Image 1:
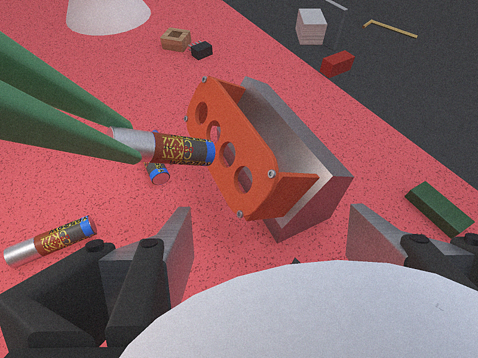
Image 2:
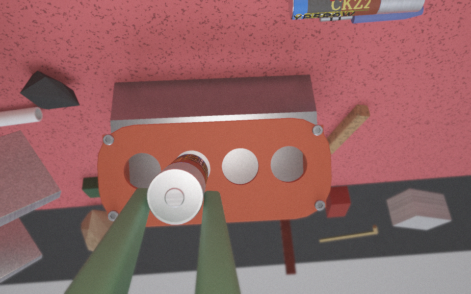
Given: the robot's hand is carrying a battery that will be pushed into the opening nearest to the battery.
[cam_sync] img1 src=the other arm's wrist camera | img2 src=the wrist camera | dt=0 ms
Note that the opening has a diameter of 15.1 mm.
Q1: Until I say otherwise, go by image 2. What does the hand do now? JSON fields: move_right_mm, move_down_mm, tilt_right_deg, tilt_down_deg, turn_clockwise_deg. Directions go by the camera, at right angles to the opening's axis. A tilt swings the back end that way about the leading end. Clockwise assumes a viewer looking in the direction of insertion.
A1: {"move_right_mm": 0.0, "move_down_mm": 0.1, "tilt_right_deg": 0, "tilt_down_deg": 0, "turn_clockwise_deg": 0}
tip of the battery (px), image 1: (208, 153)
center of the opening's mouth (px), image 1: (226, 154)
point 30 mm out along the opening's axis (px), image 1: (179, 150)
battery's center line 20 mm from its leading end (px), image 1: (174, 149)
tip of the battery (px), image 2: (189, 172)
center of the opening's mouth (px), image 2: (191, 169)
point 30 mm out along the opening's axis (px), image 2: (185, 179)
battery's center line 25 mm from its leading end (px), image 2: (183, 182)
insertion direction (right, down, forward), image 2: [-0.03, -0.06, 1.00]
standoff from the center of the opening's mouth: 12.8 mm
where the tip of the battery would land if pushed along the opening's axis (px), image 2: (191, 168)
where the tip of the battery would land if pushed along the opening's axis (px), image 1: (226, 154)
